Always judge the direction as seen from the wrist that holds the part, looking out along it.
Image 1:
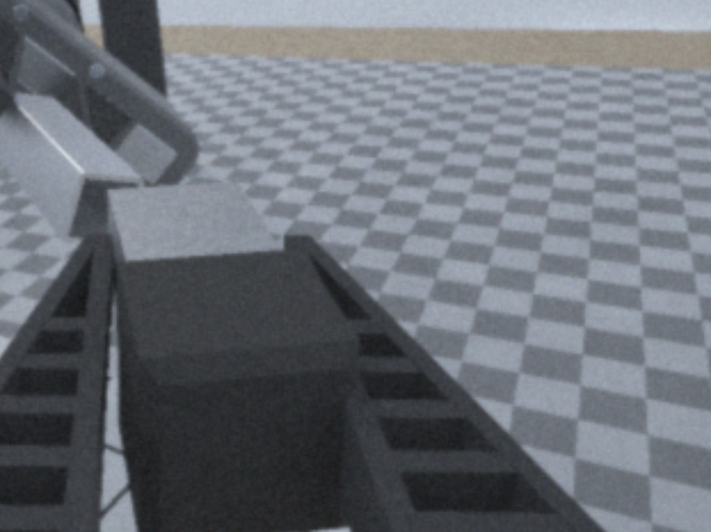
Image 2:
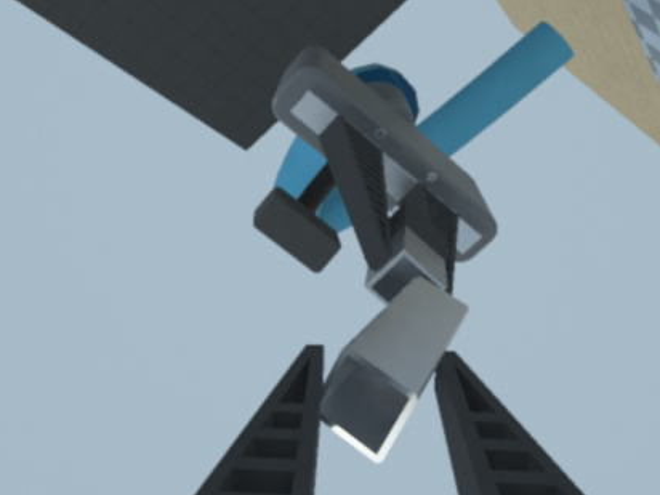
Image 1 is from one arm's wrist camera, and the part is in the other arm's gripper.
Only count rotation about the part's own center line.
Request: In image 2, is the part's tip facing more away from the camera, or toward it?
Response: away
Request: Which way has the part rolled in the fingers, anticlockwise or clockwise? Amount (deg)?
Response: clockwise, 25°
